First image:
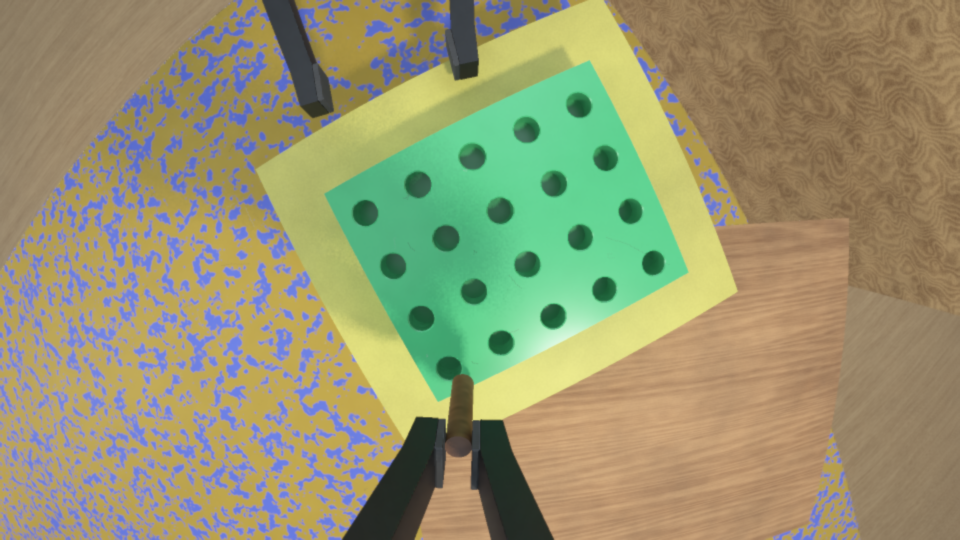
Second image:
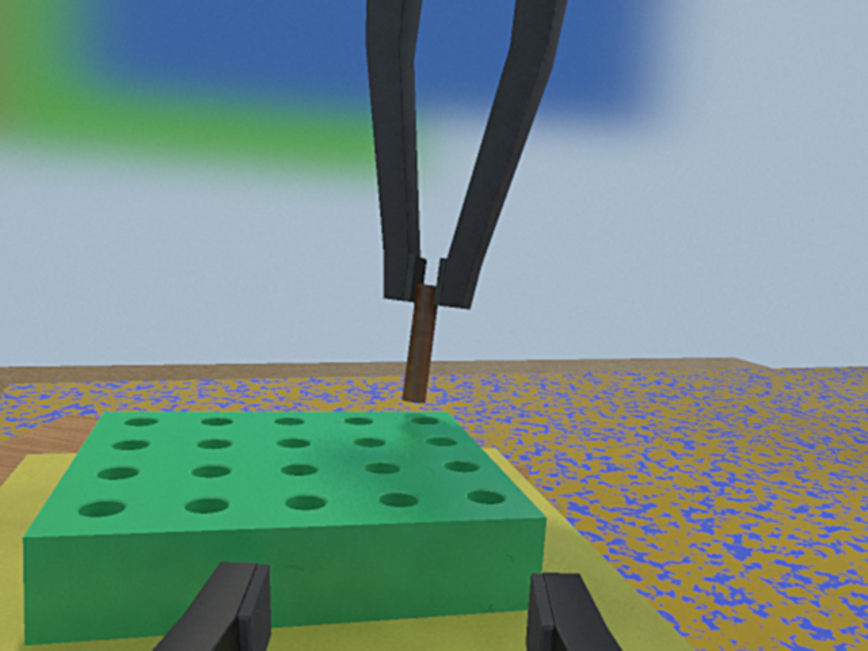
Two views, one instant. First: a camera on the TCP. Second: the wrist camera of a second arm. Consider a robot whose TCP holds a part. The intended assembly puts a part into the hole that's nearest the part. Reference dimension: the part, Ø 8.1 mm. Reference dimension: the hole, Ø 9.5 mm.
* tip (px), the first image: [462, 383]
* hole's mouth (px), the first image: [449, 368]
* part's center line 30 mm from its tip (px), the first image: [459, 429]
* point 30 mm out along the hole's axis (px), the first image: [445, 400]
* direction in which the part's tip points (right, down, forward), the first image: [0.00, -0.28, 0.96]
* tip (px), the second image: [413, 401]
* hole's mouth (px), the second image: [424, 420]
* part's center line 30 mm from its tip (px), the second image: [425, 312]
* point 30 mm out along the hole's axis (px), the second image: [430, 330]
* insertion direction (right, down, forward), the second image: [-0.07, 0.99, 0.15]
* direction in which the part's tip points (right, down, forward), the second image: [-0.13, 0.99, 0.02]
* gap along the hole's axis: 4.8 mm
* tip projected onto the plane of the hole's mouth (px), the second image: [412, 415]
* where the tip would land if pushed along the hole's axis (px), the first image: [463, 379]
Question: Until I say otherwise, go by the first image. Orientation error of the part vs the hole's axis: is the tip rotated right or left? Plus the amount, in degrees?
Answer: right, 1°
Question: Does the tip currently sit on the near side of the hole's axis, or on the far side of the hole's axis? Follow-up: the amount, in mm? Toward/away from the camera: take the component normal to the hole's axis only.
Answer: far side, 3.9 mm
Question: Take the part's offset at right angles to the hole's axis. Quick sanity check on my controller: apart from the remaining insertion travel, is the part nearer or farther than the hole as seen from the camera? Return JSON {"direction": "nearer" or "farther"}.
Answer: {"direction": "farther"}
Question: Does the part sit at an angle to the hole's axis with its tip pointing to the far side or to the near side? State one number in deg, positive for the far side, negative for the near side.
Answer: -8
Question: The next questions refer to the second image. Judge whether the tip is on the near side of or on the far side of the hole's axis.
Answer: far side
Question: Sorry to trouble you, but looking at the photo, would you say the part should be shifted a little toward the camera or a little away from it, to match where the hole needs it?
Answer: toward
